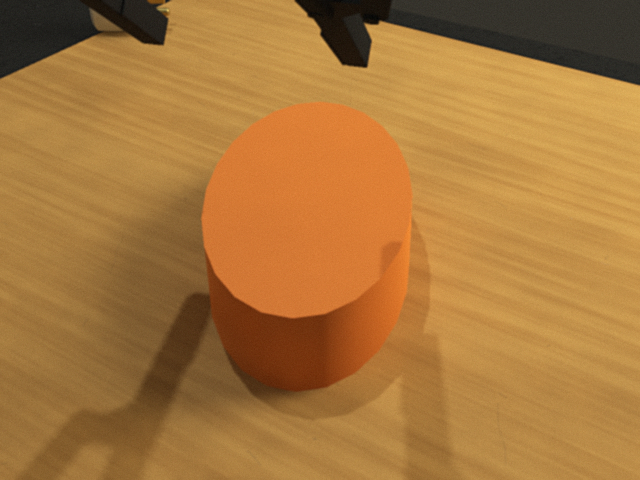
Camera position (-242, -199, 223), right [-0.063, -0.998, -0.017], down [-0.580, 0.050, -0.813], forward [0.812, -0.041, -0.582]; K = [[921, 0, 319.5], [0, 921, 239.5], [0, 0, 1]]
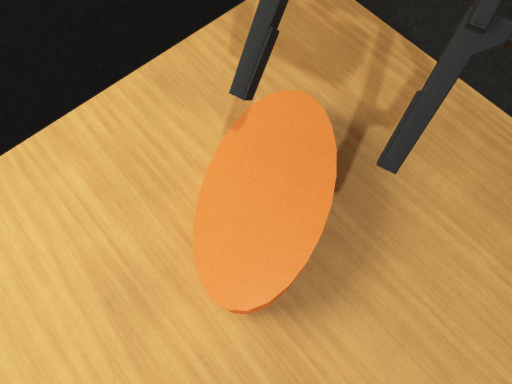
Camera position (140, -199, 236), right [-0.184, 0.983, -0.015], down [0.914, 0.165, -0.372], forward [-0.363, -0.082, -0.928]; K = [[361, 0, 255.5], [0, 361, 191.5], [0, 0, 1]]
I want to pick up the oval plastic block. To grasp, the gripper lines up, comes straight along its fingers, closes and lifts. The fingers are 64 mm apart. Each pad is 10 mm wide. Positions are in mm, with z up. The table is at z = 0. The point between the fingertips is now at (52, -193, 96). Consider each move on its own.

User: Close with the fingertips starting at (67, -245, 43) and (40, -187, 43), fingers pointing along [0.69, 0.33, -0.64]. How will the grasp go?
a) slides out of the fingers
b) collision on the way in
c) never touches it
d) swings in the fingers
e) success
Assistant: c

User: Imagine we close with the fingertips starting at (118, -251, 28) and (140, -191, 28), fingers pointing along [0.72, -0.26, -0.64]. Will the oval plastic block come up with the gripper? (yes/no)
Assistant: no
